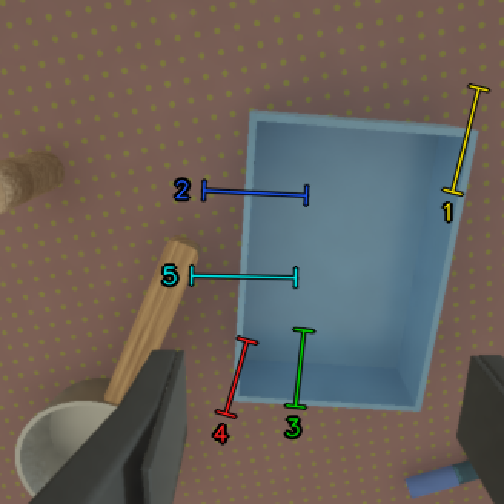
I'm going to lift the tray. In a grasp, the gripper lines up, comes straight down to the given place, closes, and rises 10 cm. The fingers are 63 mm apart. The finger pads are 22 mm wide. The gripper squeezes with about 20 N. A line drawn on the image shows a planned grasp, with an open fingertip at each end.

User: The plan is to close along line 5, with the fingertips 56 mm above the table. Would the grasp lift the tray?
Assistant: No.
